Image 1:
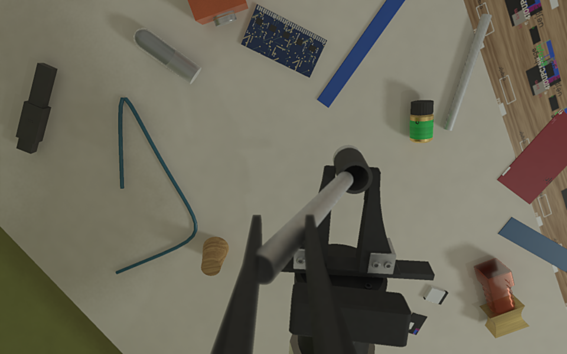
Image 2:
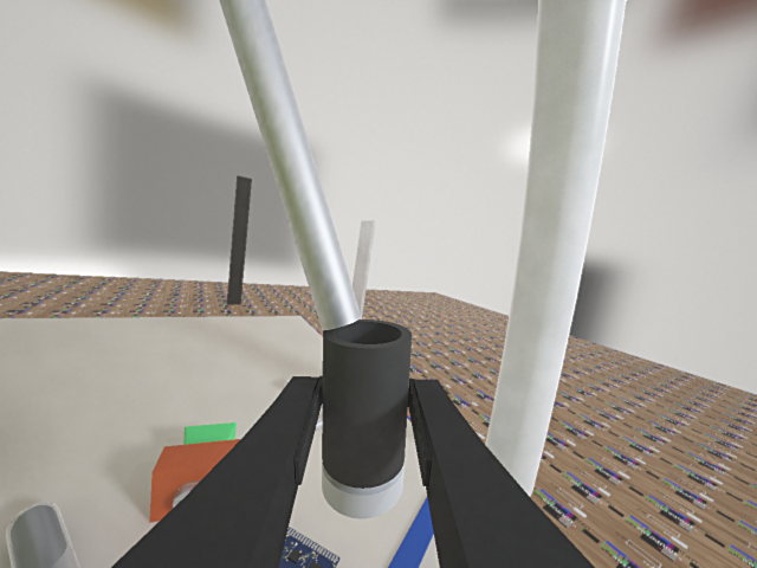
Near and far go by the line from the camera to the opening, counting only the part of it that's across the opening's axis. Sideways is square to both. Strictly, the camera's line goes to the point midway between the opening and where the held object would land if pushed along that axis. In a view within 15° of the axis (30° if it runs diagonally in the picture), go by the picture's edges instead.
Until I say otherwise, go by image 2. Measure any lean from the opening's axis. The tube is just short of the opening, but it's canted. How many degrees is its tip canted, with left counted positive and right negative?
-18.2°
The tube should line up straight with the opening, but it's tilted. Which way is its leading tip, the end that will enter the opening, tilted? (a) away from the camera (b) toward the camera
b
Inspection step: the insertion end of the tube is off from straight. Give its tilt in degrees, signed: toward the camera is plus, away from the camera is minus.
6.4°
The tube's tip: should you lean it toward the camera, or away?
away
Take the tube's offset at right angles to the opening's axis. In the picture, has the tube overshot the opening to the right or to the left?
It has overshot to the left.
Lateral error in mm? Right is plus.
-5.9 mm
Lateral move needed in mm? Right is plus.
5.9 mm
